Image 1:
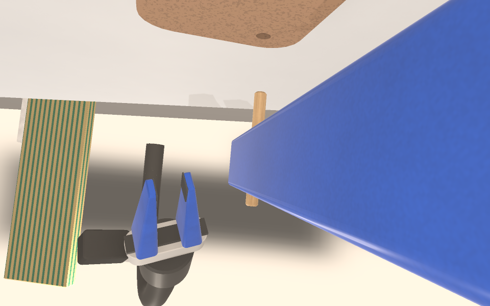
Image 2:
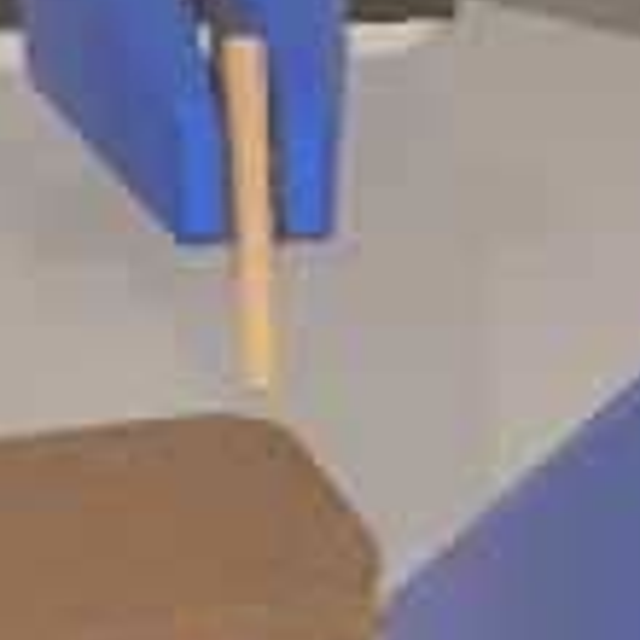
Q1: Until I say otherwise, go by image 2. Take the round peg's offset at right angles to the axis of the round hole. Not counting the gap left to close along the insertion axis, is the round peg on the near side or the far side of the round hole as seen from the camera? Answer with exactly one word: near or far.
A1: far
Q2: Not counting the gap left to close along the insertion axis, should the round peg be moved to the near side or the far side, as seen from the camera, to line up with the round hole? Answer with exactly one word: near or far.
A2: near
